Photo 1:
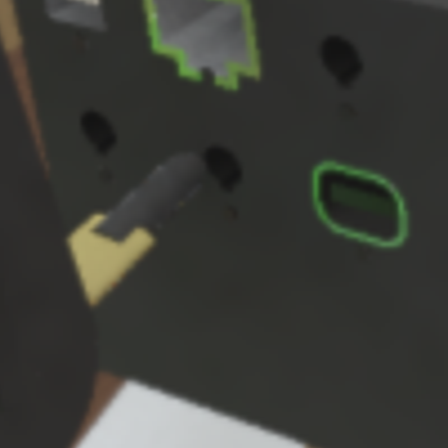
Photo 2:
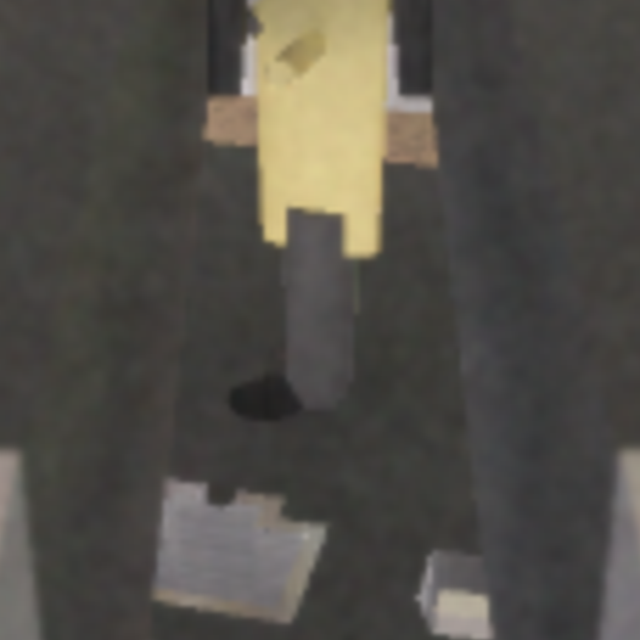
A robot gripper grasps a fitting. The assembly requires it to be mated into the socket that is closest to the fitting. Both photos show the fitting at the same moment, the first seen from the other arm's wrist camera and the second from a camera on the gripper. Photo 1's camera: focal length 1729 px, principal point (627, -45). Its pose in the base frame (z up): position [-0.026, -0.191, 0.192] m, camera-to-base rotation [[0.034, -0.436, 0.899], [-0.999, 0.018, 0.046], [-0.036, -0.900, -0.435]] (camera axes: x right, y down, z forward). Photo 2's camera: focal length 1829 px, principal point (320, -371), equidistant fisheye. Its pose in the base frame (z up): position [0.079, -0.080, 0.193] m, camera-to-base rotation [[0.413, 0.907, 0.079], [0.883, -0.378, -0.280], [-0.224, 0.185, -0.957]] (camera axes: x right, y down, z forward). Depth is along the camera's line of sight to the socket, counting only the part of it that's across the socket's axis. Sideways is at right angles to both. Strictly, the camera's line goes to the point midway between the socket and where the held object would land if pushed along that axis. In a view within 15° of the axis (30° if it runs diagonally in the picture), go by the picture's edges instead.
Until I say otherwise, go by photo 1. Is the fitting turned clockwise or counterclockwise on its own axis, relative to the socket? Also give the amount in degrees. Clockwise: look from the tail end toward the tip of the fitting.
Clockwise, 6.5°
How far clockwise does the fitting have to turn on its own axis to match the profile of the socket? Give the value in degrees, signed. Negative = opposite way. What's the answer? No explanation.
-6.5
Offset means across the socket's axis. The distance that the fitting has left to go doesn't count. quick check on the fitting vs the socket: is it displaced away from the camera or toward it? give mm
away from the camera, 3 mm
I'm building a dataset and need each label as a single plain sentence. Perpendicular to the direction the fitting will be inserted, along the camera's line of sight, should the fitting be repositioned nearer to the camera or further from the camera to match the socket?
It should be repositioned nearer to the camera.
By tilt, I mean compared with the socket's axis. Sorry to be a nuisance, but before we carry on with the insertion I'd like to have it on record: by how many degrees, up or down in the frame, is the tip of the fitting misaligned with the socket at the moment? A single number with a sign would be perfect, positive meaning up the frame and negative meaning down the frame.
+5.1°
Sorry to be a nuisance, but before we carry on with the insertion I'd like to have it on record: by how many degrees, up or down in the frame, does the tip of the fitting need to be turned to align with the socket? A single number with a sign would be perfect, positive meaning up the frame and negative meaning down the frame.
-5.1°
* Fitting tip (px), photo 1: (195, 163)
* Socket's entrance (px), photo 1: (223, 166)
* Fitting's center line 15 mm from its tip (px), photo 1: (107, 245)
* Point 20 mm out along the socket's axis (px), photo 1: (96, 263)
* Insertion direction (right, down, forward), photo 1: [0.46, -0.40, 0.79]
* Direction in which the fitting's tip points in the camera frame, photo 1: [0.43, -0.49, 0.76]
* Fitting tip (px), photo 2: (319, 400)
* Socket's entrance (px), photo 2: (265, 399)
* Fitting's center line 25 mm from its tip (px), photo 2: (320, 65)
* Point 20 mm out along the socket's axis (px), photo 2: (264, 149)
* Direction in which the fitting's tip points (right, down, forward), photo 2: [0.00, 1.00, 0.10]
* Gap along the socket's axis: 0 mm
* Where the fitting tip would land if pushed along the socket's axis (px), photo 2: (319, 403)
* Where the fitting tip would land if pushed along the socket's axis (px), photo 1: (197, 161)
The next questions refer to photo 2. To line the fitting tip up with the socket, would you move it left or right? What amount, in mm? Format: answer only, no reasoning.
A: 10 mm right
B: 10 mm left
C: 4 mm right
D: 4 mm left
D
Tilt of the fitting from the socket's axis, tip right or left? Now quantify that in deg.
Right, 0.2°
